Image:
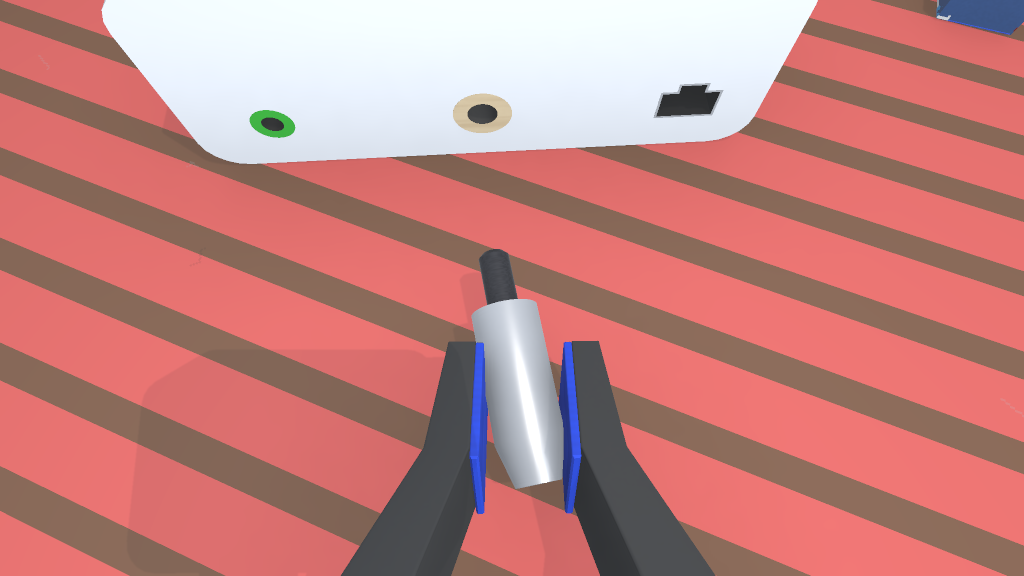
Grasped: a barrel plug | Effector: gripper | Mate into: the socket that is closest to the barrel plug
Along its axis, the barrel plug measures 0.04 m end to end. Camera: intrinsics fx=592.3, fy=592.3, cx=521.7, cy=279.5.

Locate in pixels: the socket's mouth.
[482, 114]

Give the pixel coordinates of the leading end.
[492, 253]

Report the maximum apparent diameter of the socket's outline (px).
30 px

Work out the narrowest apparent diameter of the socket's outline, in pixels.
20 px

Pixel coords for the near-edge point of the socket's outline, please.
[481, 103]

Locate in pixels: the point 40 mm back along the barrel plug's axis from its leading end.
[538, 483]

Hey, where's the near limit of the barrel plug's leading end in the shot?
[492, 249]

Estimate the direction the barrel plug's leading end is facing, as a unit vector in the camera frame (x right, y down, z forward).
[-0.20, -0.92, 0.33]

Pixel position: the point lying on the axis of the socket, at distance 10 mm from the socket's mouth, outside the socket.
[484, 154]

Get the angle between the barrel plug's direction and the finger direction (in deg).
27 degrees

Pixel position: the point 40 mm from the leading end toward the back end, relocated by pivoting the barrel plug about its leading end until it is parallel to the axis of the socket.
[504, 487]

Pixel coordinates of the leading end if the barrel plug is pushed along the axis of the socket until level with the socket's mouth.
[485, 105]

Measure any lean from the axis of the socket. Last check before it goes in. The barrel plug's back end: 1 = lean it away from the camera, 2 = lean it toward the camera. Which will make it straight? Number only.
2

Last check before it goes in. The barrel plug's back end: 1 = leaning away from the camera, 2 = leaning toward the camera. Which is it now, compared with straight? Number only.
1

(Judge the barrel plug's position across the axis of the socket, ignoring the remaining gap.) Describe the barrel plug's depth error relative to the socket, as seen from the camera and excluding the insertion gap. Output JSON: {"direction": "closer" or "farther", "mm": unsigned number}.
{"direction": "closer", "mm": 2.8}

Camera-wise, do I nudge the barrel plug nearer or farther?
farther

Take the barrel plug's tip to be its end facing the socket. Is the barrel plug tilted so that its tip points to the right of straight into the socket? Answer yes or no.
no

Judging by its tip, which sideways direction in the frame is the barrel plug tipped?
Left

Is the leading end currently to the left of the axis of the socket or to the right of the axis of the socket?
right

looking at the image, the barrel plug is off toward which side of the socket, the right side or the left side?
the right side
